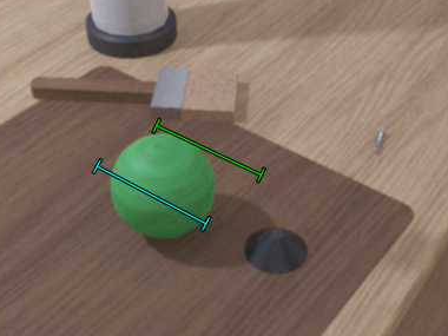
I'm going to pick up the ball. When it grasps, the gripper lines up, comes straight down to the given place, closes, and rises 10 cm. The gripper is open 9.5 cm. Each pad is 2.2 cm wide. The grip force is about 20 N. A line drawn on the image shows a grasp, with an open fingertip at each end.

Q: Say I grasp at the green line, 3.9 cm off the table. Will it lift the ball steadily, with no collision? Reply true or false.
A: false
